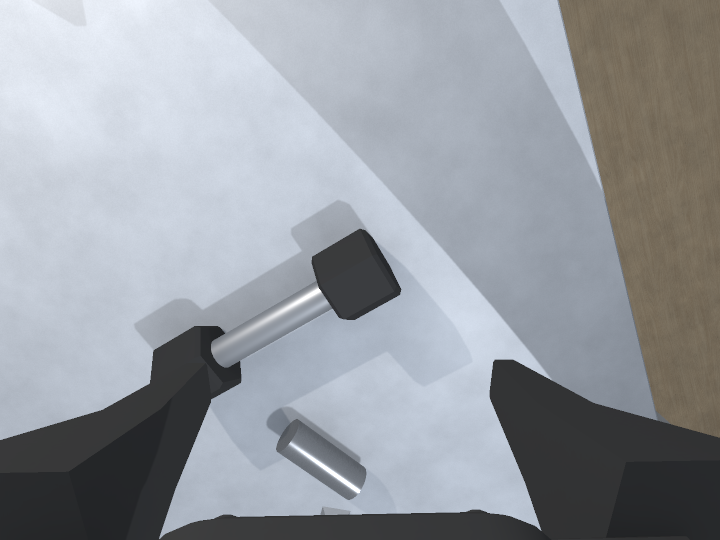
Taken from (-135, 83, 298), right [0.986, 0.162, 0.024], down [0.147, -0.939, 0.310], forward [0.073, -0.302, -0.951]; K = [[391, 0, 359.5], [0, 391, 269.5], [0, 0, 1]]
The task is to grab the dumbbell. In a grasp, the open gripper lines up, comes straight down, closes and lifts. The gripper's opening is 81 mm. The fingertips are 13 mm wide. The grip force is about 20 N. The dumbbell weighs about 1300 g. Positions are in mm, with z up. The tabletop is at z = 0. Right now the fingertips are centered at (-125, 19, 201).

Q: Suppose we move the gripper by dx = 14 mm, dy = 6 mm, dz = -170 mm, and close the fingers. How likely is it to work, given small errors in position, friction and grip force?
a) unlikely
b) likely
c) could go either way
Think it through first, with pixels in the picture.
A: Open fingertips: (313, 234) and (429, 233)
Their height above the table: 31 mm
Way in: clear.
The fingers overlap it by 13 mm from their tips.
They meet a corner or a slope.
That's too steep for friction to hold.
Answer: a

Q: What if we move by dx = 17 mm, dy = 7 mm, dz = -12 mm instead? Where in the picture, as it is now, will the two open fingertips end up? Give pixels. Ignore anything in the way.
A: (279, 347) and (536, 345)

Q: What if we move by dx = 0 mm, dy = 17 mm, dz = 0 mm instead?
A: (212, 328) and (507, 325)

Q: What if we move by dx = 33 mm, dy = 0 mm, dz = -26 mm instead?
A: (328, 350) and (554, 347)
